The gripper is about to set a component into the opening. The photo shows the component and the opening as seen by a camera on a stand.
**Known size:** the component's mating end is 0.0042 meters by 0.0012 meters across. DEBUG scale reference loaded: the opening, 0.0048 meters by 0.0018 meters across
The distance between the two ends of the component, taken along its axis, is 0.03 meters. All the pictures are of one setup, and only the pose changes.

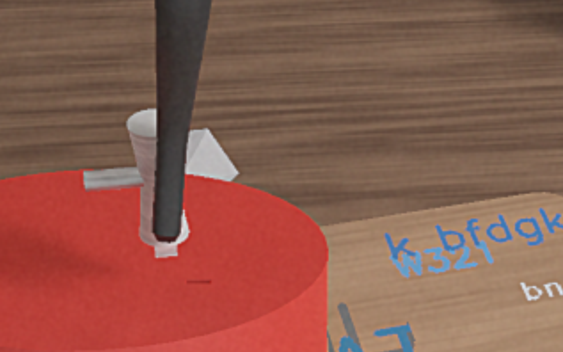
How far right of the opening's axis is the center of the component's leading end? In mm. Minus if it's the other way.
-6.1
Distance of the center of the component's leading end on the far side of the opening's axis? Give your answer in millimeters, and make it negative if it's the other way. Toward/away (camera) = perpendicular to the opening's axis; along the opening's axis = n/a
-1.3
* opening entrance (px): (198, 281)
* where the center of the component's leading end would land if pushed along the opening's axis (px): (167, 284)
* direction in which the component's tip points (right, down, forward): [-0.02, 0.72, 0.70]

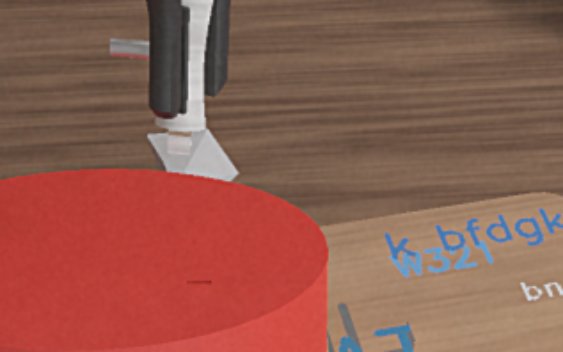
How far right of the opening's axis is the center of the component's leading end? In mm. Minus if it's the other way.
-3.0
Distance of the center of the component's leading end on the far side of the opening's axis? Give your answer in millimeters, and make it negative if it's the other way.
0.8
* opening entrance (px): (198, 281)
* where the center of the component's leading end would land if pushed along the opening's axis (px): (183, 280)
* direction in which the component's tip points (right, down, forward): [-0.11, 0.92, 0.37]

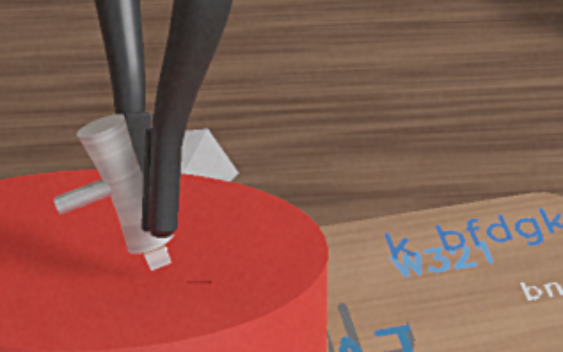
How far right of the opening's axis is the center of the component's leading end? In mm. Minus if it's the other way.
-7.2
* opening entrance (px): (198, 281)
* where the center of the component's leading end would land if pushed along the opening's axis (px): (161, 282)
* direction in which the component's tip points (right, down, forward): [0.30, 0.81, 0.50]

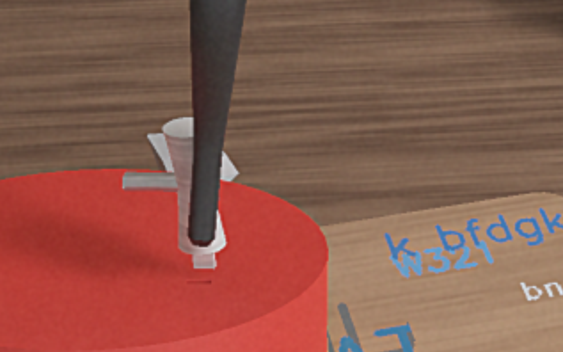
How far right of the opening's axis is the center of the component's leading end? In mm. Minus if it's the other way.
1.3
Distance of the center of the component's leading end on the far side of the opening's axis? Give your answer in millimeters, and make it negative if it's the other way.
2.6
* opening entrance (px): (198, 281)
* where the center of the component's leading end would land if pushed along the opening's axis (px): (205, 275)
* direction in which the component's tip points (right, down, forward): [0.04, 0.81, 0.58]

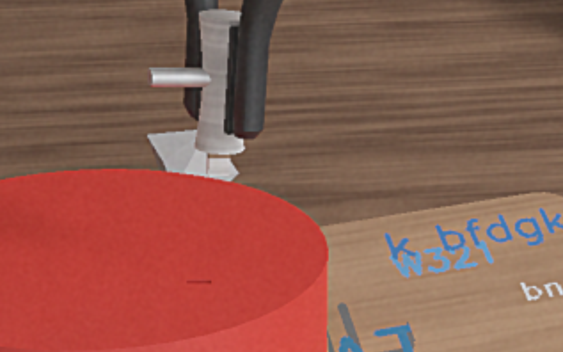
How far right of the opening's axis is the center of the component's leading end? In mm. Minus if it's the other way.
4.3
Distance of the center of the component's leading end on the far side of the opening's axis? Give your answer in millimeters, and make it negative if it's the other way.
0.1
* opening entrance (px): (198, 281)
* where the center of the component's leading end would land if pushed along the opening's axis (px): (220, 280)
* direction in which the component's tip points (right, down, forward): [-0.09, 0.90, 0.43]

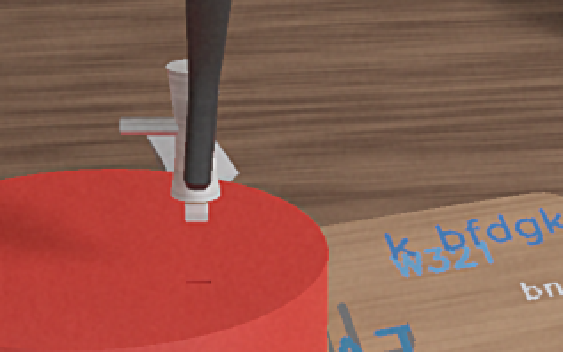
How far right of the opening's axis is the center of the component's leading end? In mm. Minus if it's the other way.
0.0
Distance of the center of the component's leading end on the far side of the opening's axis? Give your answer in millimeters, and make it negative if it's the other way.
0.0
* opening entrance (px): (198, 281)
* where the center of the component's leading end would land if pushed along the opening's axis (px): (198, 281)
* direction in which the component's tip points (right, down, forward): [-0.03, 0.88, 0.48]
